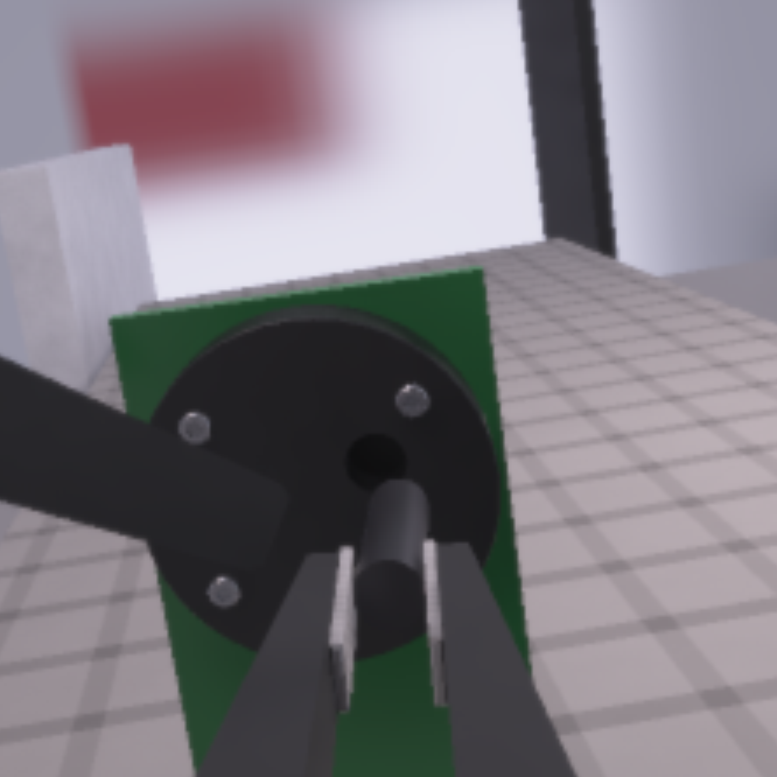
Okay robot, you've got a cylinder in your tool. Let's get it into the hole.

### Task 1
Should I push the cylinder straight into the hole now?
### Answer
No. Tilt the cylinder's rear end 2 degrees right and 4 degrees away from the camera, pivoting on its tip. Shift the cylinder 3.9 mm left and 1.0 mm away from the camera. Then push it straight in.
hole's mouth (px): (376, 463)
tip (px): (399, 507)
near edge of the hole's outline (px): (376, 433)
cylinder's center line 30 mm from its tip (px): (391, 576)
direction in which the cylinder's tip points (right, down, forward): [0.09, -0.13, 0.99]
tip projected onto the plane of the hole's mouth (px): (398, 458)
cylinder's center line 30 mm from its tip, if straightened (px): (399, 593)
